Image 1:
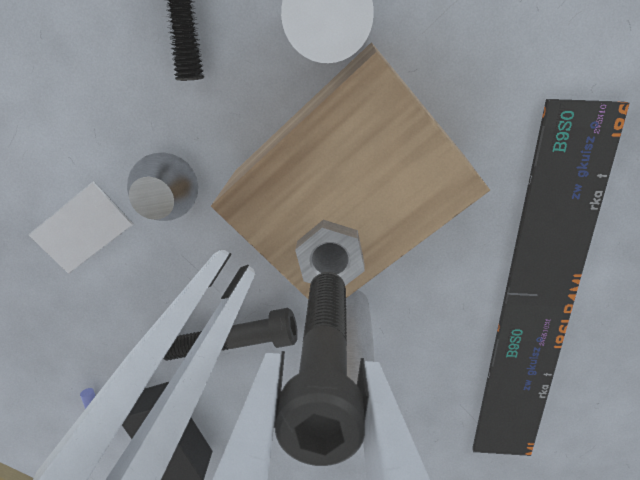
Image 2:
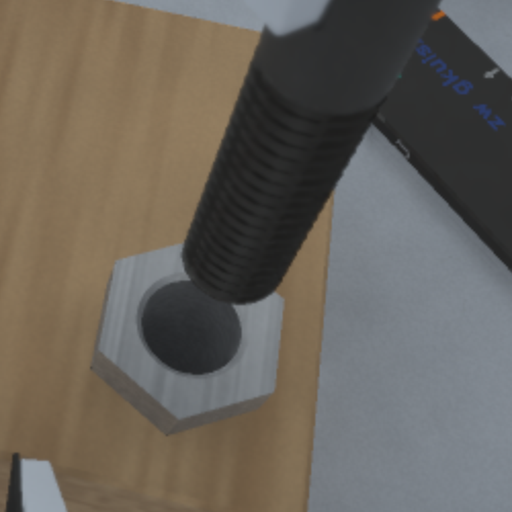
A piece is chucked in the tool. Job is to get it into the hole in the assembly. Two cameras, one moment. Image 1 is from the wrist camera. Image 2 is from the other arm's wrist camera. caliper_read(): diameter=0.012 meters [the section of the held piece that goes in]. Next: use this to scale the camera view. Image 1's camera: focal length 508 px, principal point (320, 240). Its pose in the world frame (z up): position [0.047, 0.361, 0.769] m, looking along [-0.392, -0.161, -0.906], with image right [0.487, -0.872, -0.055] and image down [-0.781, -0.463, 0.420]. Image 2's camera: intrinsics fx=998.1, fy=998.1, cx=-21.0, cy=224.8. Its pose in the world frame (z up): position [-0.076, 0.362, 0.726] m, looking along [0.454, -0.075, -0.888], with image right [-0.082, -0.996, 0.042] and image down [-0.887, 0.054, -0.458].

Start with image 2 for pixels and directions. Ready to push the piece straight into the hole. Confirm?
No. Swing the piece's back end 4.2° down in the image, pivoting on its tip. Then push it straight in.
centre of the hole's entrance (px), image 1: (330, 260)
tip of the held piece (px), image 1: (327, 287)
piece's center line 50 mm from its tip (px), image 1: (322, 379)
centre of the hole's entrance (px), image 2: (192, 324)
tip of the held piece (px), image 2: (232, 261)
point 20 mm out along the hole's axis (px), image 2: (233, 259)
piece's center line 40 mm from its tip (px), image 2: (345, 17)
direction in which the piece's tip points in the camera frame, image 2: [-0.01, 0.52, 0.85]
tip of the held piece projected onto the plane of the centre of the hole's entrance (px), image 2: (192, 324)
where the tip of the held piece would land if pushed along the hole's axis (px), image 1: (330, 260)
